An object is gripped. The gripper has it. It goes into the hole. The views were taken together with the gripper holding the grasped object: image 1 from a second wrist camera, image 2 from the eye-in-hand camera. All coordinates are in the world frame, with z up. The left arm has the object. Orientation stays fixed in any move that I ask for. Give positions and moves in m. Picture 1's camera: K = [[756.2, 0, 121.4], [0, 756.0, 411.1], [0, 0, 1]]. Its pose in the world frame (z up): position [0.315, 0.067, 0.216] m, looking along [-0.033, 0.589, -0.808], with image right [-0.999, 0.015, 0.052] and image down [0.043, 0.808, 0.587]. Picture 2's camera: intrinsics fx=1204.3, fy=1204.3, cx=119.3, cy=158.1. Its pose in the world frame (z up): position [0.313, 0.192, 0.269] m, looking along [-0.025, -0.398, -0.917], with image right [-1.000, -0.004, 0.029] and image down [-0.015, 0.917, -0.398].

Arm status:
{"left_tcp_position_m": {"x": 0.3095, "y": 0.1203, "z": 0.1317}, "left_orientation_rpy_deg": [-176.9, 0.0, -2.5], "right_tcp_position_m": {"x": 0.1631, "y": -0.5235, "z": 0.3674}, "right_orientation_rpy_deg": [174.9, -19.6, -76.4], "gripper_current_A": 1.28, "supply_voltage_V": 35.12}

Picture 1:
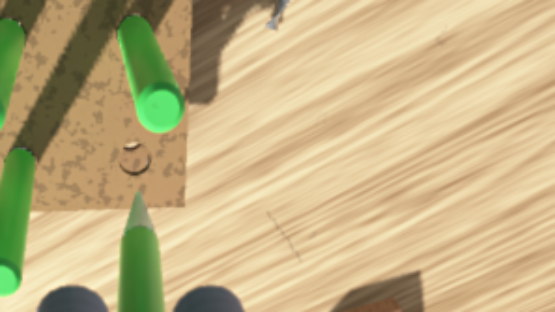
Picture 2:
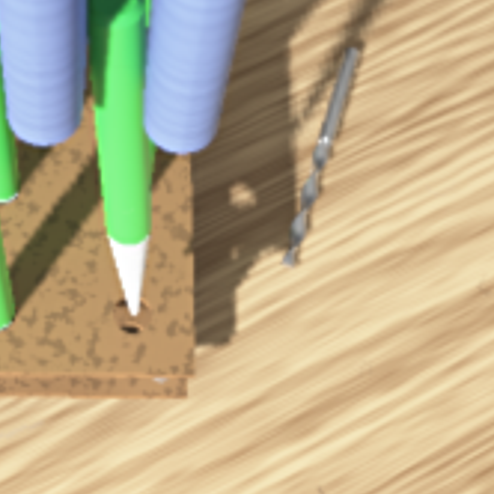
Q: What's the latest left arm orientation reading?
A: [-176.9, 0.0, -2.5]
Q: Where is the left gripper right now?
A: {"x": 0.3095, "y": 0.1203, "z": 0.1317}
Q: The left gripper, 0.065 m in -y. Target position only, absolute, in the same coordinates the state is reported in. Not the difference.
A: {"x": 0.3095, "y": 0.0553, "z": 0.1317}
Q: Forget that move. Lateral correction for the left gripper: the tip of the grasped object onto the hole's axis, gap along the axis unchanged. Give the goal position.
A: {"x": 0.3093, "y": 0.1169, "z": 0.1317}
